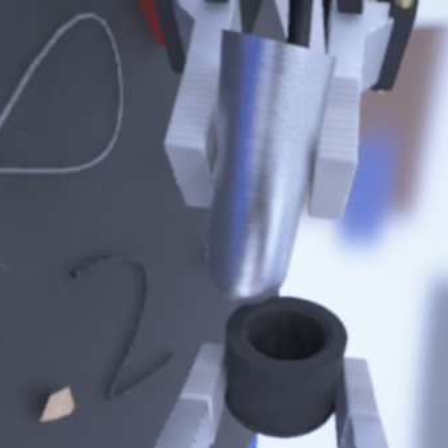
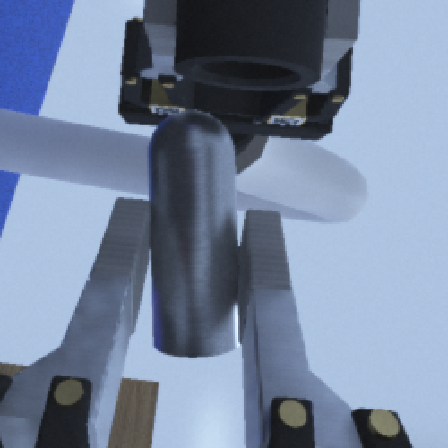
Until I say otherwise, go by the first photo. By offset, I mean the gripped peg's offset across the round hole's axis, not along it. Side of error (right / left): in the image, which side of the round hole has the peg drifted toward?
Left
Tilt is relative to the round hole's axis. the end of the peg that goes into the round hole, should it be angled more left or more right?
right
